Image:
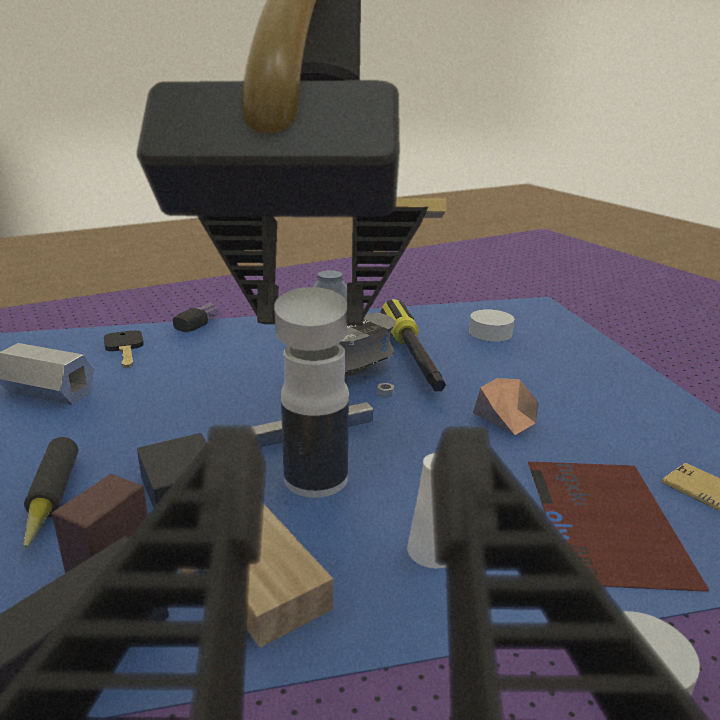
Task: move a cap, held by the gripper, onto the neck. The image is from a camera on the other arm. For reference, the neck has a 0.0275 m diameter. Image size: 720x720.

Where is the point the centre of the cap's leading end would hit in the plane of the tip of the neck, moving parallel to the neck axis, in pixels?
(311, 345)
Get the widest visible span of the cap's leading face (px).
71 px
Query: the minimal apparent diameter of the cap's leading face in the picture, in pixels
40 px
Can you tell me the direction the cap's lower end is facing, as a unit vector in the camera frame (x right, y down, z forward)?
[-0.02, 0.80, 0.60]
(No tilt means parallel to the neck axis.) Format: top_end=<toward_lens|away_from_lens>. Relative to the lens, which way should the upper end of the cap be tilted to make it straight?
top_end=away_from_lens
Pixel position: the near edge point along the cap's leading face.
(311, 351)
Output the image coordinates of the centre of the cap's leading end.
(311, 330)
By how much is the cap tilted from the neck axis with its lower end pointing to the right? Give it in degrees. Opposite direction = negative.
0
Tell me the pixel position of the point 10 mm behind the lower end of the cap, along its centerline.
(311, 311)
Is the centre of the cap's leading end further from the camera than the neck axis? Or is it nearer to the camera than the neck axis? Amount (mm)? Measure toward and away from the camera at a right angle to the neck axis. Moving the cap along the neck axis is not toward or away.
further, 5.7 mm
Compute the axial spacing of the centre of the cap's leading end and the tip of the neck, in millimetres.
7.3 mm
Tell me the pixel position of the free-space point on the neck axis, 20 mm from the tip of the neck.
(313, 308)
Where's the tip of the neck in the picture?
(314, 350)
